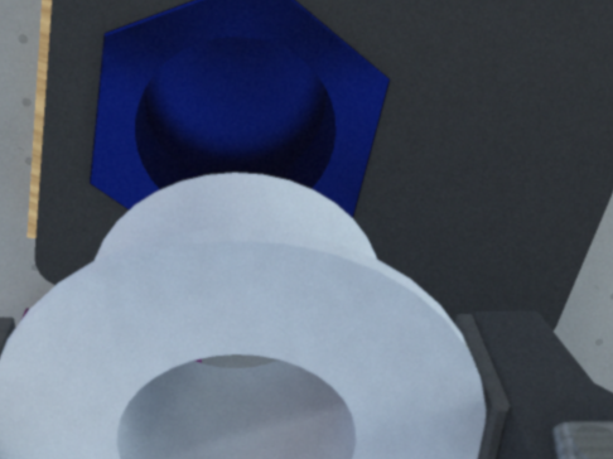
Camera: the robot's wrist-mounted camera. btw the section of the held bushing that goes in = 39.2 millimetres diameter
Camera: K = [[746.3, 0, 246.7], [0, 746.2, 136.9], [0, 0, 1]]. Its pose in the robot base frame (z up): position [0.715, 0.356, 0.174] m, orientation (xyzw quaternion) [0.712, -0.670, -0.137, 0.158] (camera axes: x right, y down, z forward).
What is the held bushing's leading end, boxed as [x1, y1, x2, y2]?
[90, 173, 379, 402]

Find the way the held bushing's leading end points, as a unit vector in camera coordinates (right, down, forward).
[-0.02, -0.46, 0.89]

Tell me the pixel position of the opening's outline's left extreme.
[135, 134]

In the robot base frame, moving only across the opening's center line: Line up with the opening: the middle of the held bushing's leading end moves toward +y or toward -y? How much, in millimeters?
0 mm

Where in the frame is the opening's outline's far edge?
[235, 220]

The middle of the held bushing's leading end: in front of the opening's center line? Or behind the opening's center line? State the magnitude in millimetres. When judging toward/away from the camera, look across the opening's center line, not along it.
behind, 1 mm

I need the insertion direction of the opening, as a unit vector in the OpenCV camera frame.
[-0.02, -0.41, 0.91]

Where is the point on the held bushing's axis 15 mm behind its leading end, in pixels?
[236, 381]

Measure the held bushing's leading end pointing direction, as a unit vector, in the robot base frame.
[0.06, 0.00, -1.00]

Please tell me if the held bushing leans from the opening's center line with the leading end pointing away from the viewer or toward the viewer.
toward

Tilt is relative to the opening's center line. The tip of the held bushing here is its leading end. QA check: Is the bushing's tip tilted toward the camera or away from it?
The tip is tilted 3° toward the camera.

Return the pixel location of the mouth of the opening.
[235, 133]

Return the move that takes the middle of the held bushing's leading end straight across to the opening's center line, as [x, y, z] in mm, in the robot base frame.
[0.6, 0.0, 0.0]

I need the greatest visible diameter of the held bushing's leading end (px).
290 px

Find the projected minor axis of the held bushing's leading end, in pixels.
228 px

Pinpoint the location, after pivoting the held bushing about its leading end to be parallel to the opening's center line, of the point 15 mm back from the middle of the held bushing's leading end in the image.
[236, 375]

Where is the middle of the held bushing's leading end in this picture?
[236, 298]

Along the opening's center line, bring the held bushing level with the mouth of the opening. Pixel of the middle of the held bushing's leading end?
[235, 136]

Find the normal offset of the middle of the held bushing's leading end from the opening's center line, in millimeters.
1 mm
